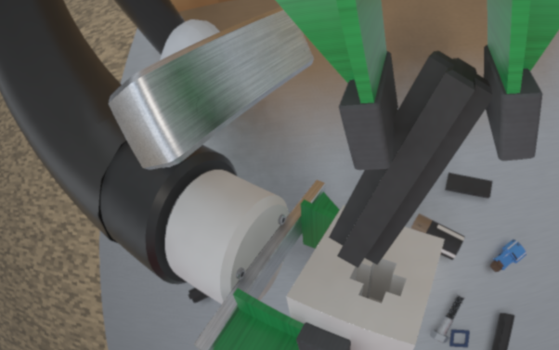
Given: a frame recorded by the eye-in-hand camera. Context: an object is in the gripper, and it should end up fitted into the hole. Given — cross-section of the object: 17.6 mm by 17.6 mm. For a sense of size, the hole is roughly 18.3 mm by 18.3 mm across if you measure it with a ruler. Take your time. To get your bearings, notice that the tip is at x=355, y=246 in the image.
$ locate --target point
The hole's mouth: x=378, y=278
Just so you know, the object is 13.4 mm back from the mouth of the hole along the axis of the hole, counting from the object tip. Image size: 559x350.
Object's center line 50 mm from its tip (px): x=429, y=125
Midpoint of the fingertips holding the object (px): x=442, y=130
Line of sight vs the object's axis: 44°
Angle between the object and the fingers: 34°
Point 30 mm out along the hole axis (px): x=388, y=223
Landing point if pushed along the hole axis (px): x=353, y=268
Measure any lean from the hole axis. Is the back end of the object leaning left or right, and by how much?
Right, 17°
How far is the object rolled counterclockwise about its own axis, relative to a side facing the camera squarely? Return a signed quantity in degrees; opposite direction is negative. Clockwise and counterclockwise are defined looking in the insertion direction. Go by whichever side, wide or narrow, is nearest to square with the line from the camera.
3
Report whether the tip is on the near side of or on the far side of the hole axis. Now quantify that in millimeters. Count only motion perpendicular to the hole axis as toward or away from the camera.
Far side, 2.5 mm
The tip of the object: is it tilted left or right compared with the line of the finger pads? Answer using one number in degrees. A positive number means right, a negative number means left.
-33
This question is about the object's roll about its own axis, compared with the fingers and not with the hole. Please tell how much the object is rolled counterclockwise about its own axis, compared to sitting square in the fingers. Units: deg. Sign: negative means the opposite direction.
-10
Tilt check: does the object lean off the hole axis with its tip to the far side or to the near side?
Near side
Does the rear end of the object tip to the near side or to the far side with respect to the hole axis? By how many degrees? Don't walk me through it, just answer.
Far side, 4°
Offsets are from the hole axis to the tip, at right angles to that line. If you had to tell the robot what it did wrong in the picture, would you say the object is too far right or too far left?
I'd say it's too far left.
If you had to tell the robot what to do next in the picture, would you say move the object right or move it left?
I'd say move it right.
